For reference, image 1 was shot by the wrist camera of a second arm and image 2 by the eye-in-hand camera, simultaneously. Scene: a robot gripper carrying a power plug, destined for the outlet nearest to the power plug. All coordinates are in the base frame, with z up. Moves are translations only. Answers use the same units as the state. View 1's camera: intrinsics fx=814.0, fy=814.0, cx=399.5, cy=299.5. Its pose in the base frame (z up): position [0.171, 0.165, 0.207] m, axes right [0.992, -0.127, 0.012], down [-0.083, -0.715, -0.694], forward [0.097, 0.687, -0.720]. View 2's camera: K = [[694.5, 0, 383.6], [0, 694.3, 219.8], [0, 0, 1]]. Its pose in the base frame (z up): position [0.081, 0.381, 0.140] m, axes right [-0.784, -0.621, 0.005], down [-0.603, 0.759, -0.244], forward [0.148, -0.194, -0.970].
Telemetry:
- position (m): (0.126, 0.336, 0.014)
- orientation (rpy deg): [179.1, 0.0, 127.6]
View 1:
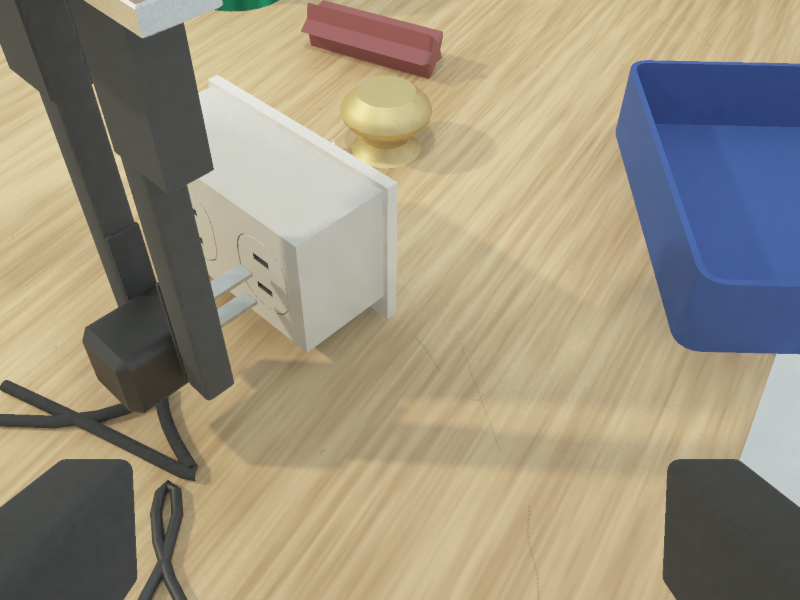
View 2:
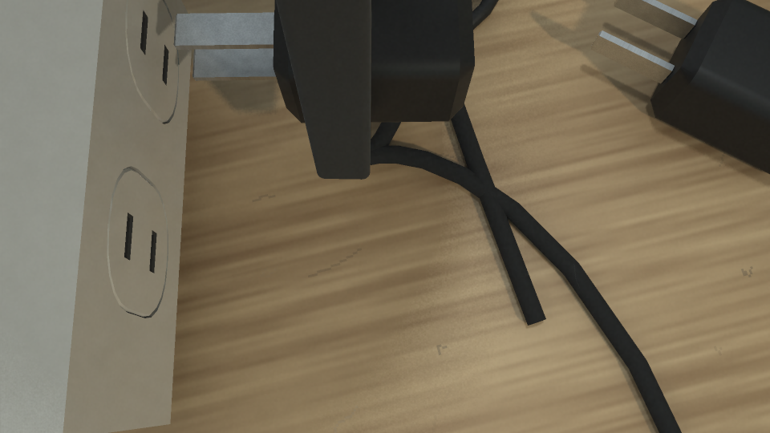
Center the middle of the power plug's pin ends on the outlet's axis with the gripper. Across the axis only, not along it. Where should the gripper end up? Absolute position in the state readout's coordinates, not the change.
(0.126, 0.336, 0.014)
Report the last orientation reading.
[179.1, 0.0, 127.6]
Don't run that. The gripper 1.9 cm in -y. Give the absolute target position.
(0.126, 0.317, 0.014)
